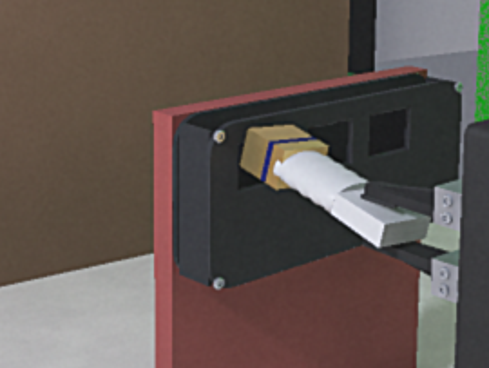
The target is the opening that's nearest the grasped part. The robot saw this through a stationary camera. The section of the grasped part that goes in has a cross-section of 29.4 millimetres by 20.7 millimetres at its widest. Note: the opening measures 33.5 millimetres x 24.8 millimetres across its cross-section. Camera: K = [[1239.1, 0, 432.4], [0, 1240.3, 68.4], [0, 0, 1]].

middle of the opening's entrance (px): (263,162)
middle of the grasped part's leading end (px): (265,144)
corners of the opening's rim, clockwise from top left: (239,144), (287,134), (286,178), (239,190)
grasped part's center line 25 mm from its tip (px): (296,163)
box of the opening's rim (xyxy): [239, 134, 287, 190]
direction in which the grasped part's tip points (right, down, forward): [-0.71, -0.35, 0.62]
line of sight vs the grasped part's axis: 47°
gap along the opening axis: 8.7 mm
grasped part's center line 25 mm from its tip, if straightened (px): (298,153)
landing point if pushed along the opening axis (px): (254,141)
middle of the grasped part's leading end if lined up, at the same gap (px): (274,165)

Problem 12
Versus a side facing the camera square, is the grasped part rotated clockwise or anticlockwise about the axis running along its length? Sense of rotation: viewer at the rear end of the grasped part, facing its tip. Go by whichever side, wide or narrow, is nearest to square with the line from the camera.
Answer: anticlockwise

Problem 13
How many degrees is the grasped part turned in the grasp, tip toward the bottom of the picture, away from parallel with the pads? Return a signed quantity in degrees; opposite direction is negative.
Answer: -11

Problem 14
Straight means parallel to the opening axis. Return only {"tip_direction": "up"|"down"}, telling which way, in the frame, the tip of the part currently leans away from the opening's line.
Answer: {"tip_direction": "up"}

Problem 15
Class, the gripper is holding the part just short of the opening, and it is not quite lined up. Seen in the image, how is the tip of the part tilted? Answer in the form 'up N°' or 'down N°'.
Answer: up 12°

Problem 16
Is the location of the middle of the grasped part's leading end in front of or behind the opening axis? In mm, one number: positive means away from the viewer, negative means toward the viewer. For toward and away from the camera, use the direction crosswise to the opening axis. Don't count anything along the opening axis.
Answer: -11.1

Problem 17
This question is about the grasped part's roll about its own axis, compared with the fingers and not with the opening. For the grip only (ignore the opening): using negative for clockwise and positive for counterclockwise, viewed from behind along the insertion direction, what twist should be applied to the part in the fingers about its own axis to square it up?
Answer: 5°

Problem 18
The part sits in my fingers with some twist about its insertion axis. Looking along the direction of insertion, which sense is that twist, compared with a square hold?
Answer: Clockwise

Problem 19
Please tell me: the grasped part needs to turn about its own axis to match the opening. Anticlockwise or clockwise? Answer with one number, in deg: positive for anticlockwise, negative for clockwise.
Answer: 5

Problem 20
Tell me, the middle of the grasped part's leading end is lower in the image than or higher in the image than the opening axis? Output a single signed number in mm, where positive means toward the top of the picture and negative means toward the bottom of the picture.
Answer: 9.0

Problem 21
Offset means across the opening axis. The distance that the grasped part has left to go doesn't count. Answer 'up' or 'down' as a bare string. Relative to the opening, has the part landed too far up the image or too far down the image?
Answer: up
